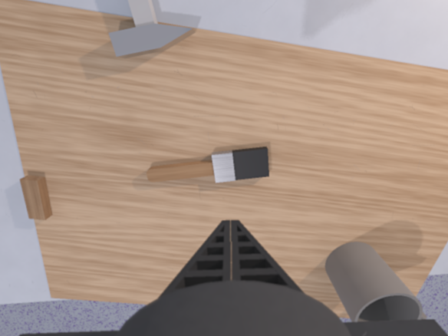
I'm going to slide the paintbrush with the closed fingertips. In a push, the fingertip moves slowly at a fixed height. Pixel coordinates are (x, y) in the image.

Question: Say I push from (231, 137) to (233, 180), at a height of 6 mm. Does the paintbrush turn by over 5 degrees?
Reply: Yes

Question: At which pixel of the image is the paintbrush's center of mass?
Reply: (216, 167)

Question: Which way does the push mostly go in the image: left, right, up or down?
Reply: down
